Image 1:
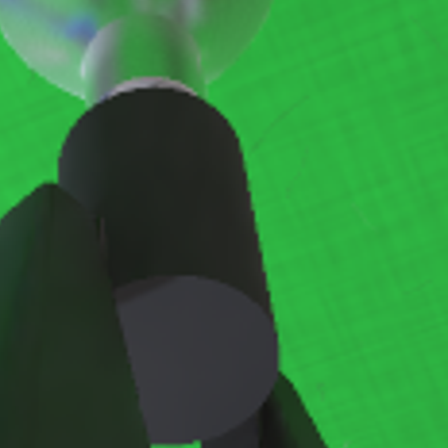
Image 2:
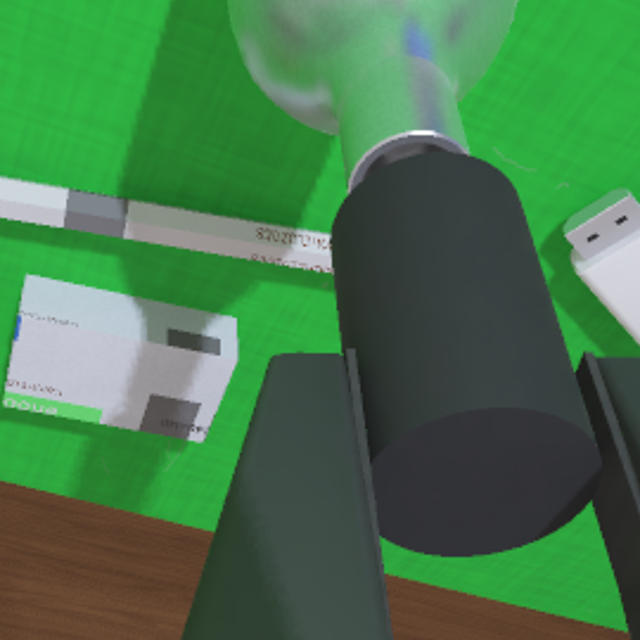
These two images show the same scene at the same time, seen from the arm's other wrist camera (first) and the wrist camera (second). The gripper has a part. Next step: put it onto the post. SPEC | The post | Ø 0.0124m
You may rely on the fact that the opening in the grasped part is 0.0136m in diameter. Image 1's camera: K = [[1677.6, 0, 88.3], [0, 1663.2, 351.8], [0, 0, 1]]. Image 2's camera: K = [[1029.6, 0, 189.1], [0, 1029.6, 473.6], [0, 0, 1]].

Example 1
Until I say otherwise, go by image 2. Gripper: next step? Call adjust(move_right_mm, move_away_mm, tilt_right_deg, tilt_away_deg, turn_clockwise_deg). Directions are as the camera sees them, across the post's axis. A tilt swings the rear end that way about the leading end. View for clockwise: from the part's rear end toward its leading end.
adjust(-0.4, -0.2, 0, 0, 0)
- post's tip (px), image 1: (149, 132)
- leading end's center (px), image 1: (150, 167)
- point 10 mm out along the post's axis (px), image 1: (155, 185)
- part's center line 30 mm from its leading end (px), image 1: (170, 356)
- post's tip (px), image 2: (411, 188)
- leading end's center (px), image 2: (424, 232)
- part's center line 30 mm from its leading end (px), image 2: (475, 478)
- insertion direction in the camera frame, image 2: [0.02, -0.77, 0.64]
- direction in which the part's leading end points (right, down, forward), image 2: [0.02, -0.77, 0.64]
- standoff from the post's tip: 7 mm
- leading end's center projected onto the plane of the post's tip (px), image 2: (415, 188)
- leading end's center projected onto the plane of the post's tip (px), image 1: (146, 130)
